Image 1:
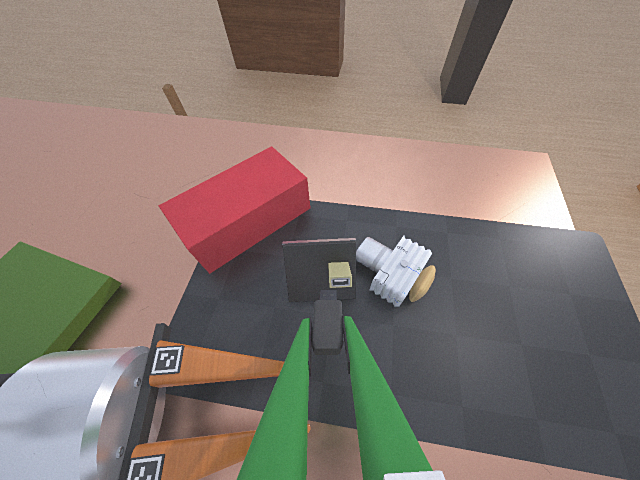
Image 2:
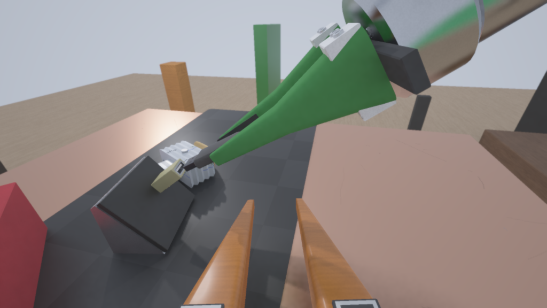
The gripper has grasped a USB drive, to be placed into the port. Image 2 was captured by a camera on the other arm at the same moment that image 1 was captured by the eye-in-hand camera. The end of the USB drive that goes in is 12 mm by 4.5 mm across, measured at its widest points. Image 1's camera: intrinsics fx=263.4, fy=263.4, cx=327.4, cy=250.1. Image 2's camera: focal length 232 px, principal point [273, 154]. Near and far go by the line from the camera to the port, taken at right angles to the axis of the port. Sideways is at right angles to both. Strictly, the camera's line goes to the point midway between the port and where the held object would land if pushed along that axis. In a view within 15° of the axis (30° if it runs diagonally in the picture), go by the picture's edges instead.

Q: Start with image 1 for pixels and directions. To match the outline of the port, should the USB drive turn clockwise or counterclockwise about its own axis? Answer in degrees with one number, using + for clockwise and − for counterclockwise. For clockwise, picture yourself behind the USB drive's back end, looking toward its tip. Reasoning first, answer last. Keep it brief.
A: Across its tip, its midline runs from [320, 292] to [336, 292]
Matched to the port, that would run from [320, 292] to [336, 292]
So it's rolled about 0°
Answer: 0

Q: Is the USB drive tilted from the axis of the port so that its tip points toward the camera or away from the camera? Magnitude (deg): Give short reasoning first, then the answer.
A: If it were straight, the USB drive would be seen about 32° from end-on
It's seen about 41° from end-on
Its back end leans 41 - 32 = 9° away from the camera, so its tip points toward the camera
Answer: toward, 9°

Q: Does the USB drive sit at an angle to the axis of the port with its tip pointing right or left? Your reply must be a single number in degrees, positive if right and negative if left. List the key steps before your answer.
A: Tip at [328, 292]
50 mm back along its center line: [326, 350]
If it were straight, that would be at [331, 340]
The difference has a component of 6.2 px left
At about 1.79 px/mm, that's 6.2 / 1.79 = 3.5 mm
Its back end leans asin(3.5 / 50) = 4° that way, so its tip points right
Answer: +4
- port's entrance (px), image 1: [340, 282]
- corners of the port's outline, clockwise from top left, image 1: [332, 279], [348, 278], [348, 284], [332, 285]
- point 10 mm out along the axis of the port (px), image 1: [341, 288]
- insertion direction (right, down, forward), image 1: [-0.03, -0.39, 0.92]
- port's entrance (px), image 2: [180, 167]
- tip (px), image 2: [187, 165]
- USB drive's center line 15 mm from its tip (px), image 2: [203, 157]
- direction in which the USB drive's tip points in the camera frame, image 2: [-0.87, 0.38, 0.31]
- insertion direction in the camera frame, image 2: [-0.79, 0.52, 0.32]
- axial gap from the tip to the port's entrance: 14.2 mm
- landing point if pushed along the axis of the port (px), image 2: [175, 174]
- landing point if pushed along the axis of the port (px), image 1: [327, 282]
